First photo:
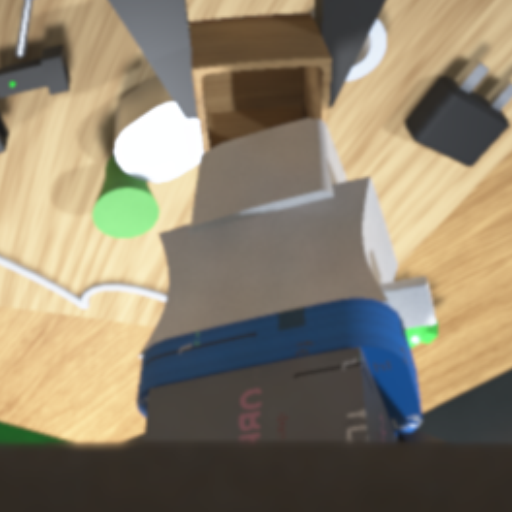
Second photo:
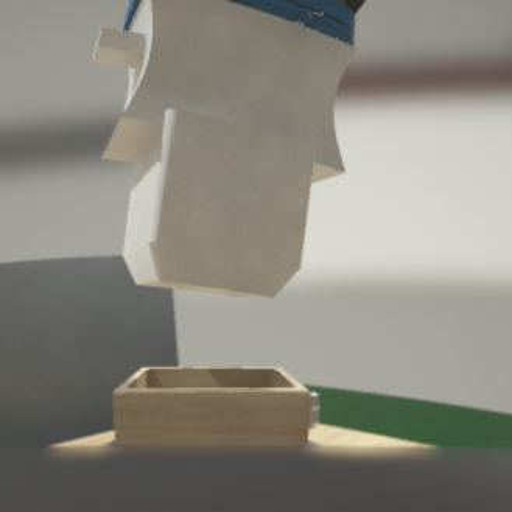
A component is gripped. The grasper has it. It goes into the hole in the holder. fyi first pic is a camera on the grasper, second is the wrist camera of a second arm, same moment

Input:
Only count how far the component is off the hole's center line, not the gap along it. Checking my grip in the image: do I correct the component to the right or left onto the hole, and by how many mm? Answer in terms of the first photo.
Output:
Left, 1.6 mm
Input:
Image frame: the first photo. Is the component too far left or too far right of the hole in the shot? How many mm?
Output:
Right, 1.6 mm
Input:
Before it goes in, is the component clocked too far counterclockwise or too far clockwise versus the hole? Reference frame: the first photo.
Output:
counterclockwise
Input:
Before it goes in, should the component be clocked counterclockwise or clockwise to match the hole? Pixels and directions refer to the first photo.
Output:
clockwise
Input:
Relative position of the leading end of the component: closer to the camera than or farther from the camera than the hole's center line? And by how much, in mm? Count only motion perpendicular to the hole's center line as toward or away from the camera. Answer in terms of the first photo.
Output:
4.0 mm farther
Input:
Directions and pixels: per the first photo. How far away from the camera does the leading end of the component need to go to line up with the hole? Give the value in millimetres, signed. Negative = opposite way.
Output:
-4.0
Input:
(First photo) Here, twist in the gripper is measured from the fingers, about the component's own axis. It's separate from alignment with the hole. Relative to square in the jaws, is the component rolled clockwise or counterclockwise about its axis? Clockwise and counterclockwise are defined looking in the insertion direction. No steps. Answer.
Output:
counterclockwise
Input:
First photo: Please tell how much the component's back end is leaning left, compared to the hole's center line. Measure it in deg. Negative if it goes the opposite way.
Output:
7
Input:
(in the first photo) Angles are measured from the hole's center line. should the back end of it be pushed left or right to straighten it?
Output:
right
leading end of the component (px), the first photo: [281, 166]
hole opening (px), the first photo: [264, 117]
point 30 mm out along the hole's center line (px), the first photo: [278, 186]
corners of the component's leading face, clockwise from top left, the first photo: [217, 144], [312, 117], [340, 189], [254, 210]
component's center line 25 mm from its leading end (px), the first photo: [281, 235]
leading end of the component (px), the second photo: [201, 289]
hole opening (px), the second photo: [211, 376]
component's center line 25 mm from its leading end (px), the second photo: [215, 175]
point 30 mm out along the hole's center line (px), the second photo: [211, 229]
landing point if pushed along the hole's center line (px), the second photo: [201, 374]
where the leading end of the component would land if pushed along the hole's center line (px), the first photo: [272, 127]
